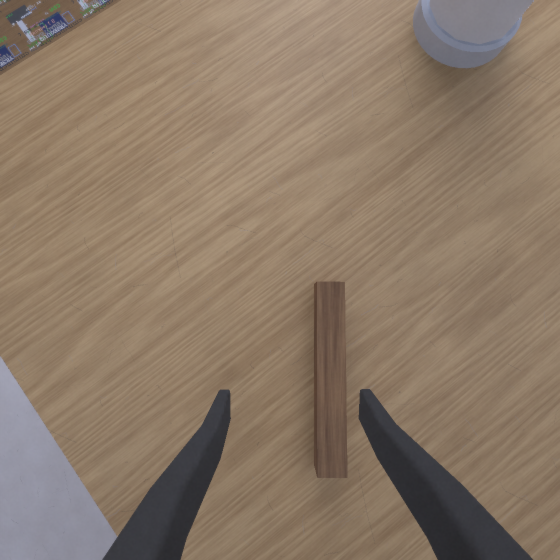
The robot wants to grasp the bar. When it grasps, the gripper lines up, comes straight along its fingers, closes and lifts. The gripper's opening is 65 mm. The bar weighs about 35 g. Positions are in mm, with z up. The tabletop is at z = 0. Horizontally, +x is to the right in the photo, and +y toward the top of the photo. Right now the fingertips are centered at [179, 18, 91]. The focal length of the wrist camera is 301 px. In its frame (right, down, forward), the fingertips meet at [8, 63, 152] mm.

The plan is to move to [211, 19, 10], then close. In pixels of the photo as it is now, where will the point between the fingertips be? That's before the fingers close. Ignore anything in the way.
[329, 373]

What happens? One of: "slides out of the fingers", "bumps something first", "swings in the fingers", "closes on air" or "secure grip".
secure grip

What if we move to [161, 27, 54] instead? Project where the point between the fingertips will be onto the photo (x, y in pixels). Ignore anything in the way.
[262, 373]

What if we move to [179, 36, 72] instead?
[292, 362]
